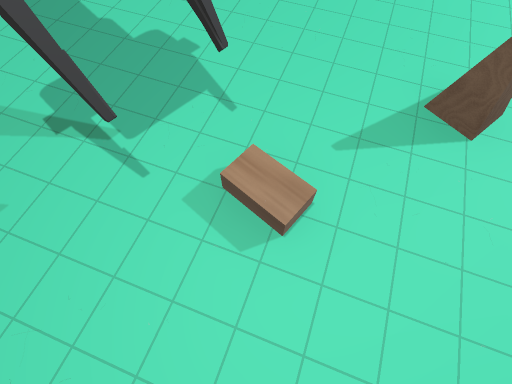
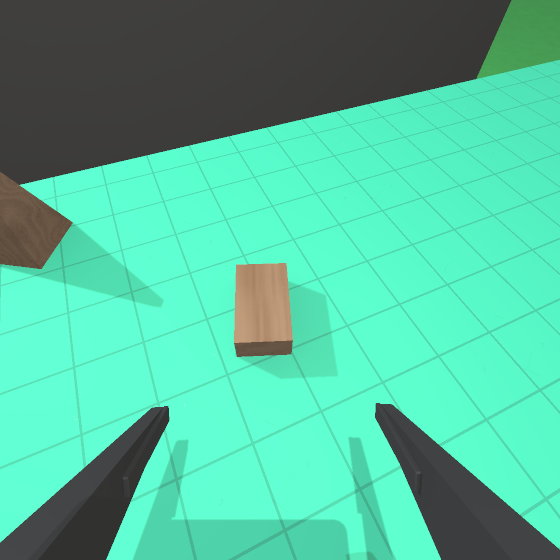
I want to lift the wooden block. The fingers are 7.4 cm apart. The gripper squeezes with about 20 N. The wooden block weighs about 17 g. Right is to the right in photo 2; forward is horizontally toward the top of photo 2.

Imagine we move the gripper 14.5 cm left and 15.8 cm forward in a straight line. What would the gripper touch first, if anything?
The pyramid
